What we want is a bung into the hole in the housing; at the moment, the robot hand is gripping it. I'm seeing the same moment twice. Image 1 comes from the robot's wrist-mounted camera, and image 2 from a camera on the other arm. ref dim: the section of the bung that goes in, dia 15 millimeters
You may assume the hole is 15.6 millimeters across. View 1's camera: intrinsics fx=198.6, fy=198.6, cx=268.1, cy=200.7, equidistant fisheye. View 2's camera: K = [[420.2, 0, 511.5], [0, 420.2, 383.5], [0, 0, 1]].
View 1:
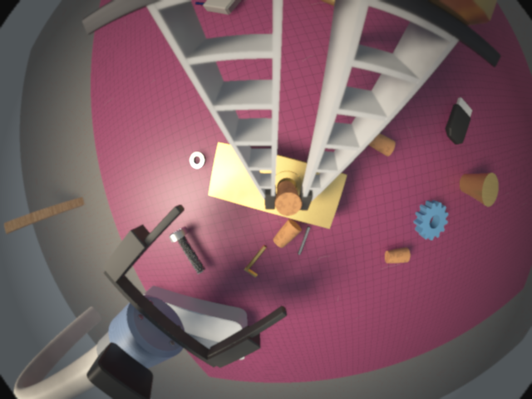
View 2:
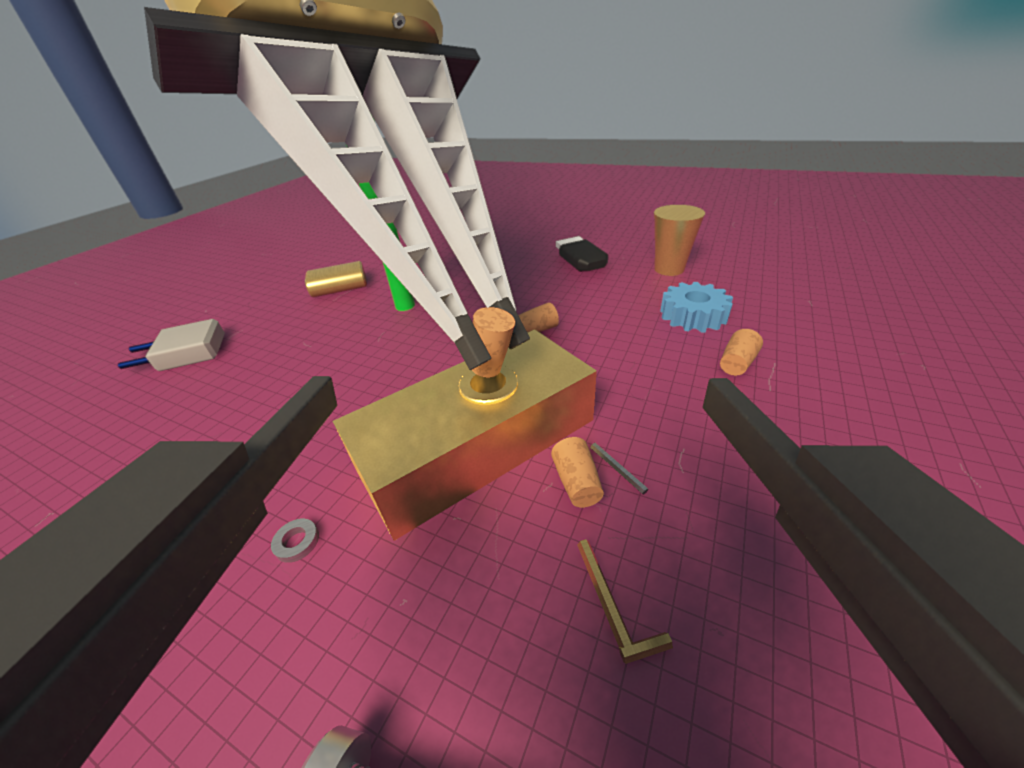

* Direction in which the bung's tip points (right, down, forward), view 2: [-0.18, 0.72, 0.67]
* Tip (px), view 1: [286, 189]
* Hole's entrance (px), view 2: [488, 381]
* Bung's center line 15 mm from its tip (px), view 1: [287, 198]
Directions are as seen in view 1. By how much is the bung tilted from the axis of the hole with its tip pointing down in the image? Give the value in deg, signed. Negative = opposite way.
-13
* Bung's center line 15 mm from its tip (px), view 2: [490, 338]
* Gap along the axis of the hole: 7.7 mm
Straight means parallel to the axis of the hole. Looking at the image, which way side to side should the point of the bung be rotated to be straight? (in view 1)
Right
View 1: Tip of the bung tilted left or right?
Left
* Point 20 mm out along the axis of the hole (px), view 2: [482, 342]
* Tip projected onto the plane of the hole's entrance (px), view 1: [286, 187]
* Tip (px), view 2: [485, 367]
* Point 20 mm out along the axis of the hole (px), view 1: [284, 192]
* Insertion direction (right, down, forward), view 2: [0.07, 0.77, 0.64]
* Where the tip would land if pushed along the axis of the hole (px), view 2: [487, 381]
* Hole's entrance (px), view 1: [286, 187]
